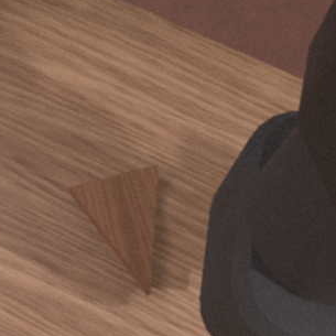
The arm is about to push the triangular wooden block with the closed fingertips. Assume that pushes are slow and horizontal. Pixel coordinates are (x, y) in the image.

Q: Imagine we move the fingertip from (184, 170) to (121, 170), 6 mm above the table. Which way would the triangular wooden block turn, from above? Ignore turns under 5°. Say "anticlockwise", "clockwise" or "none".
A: anticlockwise
